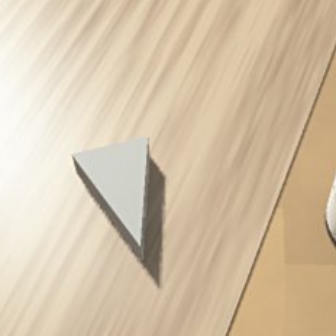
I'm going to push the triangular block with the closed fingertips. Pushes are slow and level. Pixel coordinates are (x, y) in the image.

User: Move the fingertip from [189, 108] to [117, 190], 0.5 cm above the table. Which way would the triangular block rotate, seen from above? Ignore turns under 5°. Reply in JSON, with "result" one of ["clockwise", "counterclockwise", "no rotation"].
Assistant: {"result": "counterclockwise"}
